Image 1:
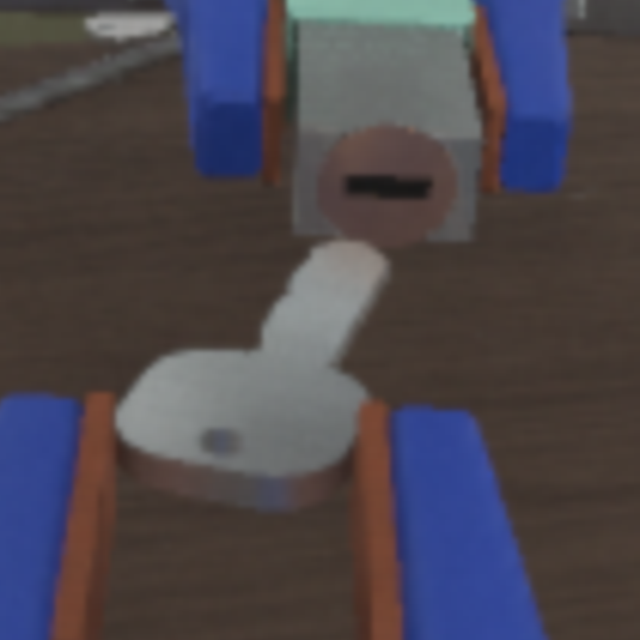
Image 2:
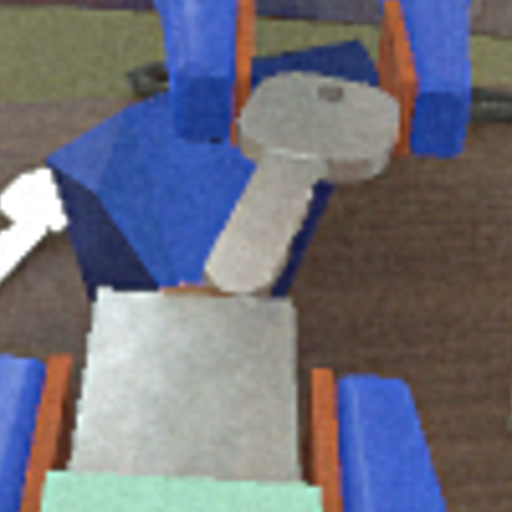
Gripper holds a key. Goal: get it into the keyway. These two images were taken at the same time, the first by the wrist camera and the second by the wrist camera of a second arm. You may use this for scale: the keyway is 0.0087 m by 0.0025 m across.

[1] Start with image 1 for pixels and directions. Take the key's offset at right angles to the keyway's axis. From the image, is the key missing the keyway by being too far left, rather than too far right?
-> Yes
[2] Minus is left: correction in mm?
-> 3.8 mm
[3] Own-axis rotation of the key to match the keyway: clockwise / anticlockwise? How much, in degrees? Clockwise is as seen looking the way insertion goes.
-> 0.0°
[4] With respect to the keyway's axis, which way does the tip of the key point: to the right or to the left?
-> Right
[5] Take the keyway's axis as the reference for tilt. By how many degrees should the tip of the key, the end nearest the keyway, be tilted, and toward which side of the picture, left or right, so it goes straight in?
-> 14.9° to the left
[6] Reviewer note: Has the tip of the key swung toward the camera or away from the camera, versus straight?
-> The tip has swung 8.7° away from the camera.
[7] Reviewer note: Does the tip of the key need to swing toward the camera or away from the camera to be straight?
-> The tip needs to swing 8.7° toward the camera.
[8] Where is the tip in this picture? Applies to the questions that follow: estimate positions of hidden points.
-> [352, 251]
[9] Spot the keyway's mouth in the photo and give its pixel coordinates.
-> [387, 187]
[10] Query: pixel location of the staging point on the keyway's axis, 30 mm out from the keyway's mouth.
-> [403, 354]
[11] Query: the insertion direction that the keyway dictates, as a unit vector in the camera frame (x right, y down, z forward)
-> [-0.03, -0.62, 0.78]
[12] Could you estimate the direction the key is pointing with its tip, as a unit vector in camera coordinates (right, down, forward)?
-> [0.24, -0.50, 0.83]
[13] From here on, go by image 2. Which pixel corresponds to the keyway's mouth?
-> [192, 347]
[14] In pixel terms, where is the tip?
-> [232, 300]
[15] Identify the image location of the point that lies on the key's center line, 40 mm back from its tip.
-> [329, 106]
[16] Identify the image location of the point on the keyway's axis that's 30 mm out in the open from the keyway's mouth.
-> [202, 194]
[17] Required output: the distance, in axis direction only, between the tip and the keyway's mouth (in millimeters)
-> 10.6 mm
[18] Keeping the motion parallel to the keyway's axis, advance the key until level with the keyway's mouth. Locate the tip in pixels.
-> [230, 361]
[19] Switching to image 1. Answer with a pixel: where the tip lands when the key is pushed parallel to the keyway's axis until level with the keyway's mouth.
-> [349, 197]
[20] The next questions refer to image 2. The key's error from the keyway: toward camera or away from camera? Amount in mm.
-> Away from camera, 1.4 mm.
